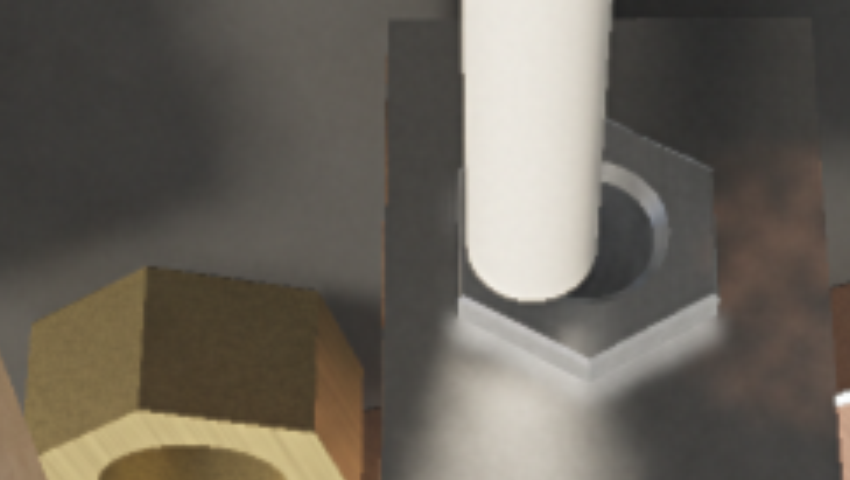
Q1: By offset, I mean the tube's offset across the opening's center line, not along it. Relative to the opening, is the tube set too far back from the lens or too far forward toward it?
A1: Too far forward toward the lens, 3.6 mm.
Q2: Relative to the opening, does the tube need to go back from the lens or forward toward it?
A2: Back from the lens, 3.6 mm.
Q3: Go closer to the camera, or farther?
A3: Farther.
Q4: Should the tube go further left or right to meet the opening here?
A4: right
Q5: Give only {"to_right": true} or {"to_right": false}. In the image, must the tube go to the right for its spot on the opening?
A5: {"to_right": true}
